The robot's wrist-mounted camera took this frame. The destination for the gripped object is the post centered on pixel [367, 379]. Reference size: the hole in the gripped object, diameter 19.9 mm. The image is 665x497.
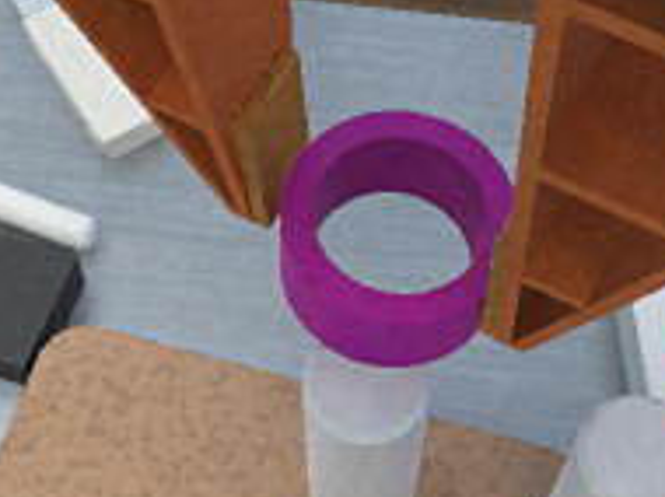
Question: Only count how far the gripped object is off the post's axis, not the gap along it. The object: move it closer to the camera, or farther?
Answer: Closer
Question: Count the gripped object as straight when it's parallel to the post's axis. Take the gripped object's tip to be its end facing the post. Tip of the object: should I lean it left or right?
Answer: Right.
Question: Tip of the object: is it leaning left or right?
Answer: Left.
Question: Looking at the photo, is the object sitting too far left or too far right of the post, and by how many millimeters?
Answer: Too far right, 2.0 mm
